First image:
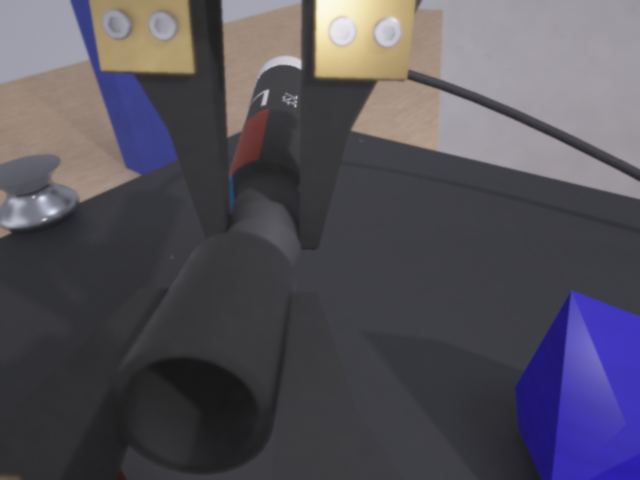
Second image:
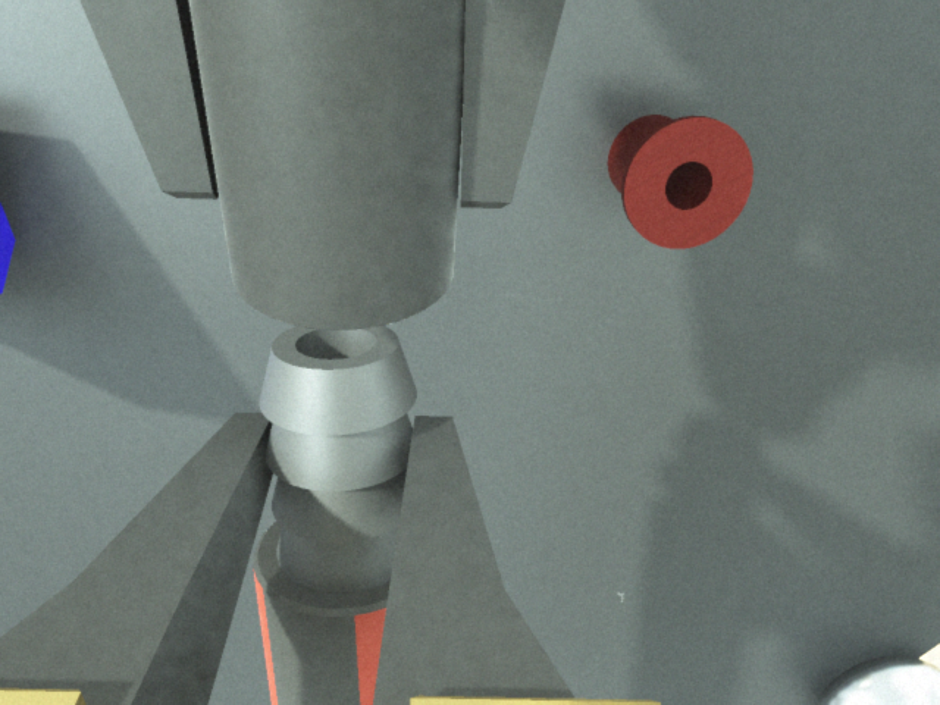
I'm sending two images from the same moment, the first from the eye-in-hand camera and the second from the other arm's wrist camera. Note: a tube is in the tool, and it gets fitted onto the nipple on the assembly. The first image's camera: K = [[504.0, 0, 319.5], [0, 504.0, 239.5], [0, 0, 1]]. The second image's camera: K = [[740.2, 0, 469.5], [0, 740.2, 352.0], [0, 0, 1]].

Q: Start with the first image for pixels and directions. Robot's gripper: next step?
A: Swing the tube's back end 4.7 degrees right and 11.4 degrees farther from the camera, pivoting on its leading end. Move the tube 3.1 mm right and 4.3 mm farther from the camera. Then slide it straight on.
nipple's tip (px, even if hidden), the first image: (258, 268)
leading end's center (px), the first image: (240, 281)
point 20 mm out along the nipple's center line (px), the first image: (248, 337)
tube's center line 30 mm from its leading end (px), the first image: (202, 385)
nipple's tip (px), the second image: (336, 342)
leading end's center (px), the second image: (345, 269)
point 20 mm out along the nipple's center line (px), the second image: (324, 158)
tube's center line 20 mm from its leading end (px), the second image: (335, 60)
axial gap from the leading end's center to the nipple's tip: 10.1 mm
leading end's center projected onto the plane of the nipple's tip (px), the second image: (350, 361)
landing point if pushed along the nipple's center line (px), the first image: (246, 250)
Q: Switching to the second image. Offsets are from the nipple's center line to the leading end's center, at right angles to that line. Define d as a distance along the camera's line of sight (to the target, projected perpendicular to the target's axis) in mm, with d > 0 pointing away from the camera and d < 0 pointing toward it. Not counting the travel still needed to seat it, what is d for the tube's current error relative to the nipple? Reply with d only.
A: -5.2
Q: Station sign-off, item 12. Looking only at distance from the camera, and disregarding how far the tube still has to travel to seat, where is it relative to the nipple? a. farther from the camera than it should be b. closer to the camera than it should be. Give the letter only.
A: b
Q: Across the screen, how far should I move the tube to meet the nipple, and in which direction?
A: 1.4 mm to the left
